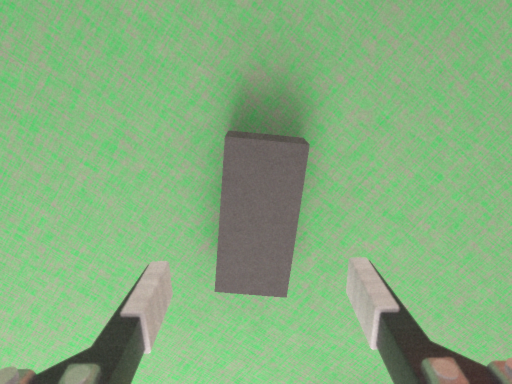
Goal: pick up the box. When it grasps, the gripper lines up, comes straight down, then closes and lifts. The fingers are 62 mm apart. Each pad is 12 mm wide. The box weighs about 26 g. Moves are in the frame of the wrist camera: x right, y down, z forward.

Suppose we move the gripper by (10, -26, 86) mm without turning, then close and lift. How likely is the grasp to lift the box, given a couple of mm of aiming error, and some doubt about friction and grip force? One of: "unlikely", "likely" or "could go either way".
could go either way

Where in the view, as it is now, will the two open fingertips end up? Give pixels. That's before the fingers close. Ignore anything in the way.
(224, 199) and (324, 197)
